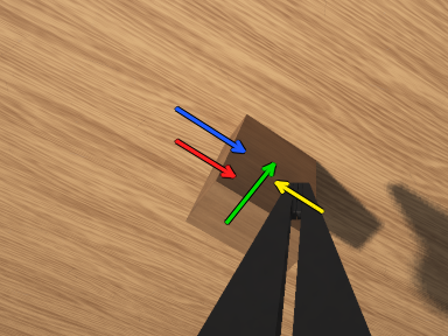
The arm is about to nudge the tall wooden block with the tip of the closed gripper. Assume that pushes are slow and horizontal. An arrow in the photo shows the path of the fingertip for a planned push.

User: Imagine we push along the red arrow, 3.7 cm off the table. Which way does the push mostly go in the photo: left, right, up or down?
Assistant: right

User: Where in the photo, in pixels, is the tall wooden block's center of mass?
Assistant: (262, 185)

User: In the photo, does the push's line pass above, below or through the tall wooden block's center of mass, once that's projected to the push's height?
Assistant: Below it

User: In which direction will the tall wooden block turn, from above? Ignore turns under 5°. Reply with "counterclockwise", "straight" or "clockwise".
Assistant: counterclockwise
